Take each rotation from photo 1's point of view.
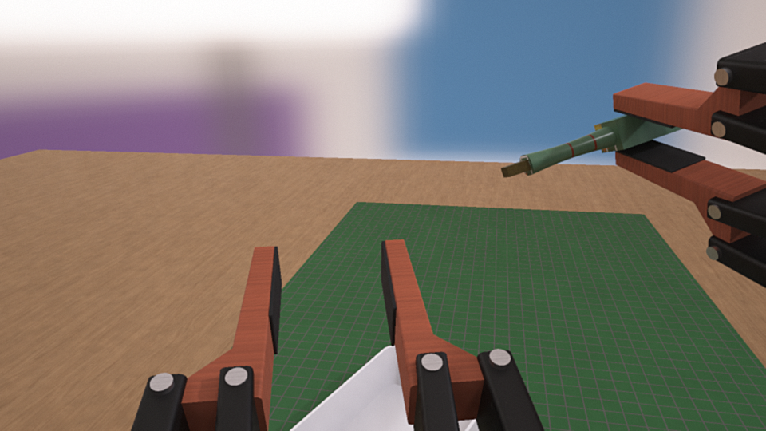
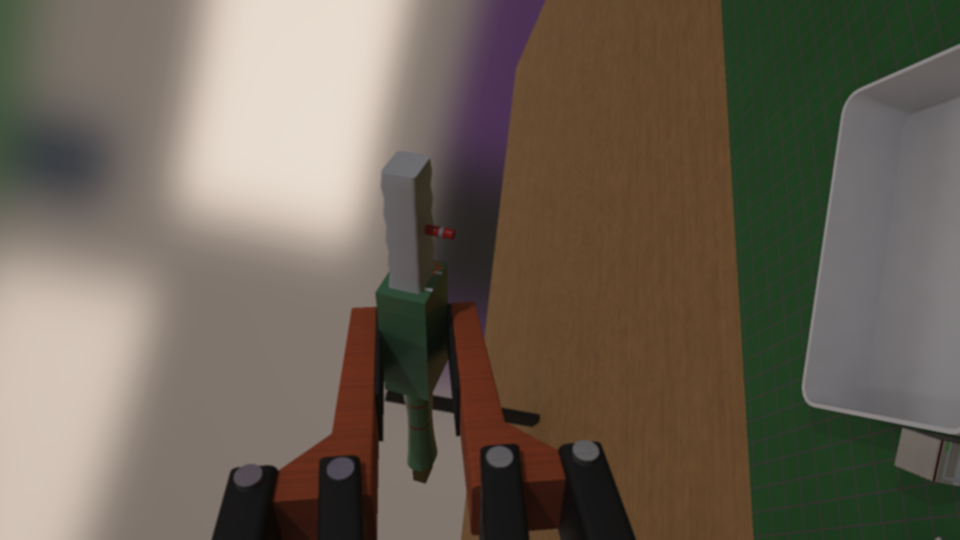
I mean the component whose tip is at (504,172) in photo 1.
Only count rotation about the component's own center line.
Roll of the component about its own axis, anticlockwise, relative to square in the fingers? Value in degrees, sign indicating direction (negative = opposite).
+23
